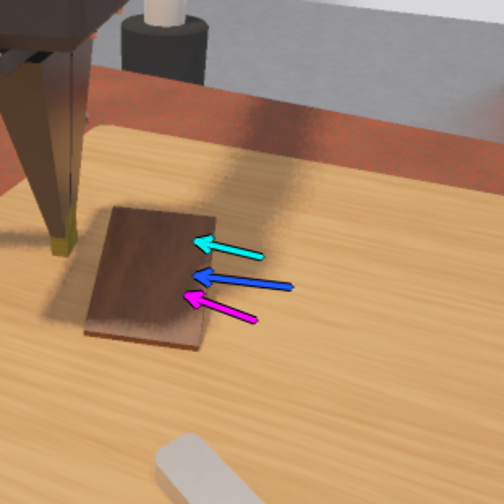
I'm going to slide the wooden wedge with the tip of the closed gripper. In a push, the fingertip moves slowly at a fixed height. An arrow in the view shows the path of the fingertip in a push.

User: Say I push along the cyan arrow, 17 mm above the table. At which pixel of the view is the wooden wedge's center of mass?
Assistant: [155, 272]

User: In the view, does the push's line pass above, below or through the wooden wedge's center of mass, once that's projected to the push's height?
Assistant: Above it

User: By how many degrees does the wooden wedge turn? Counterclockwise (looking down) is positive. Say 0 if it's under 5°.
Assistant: 11
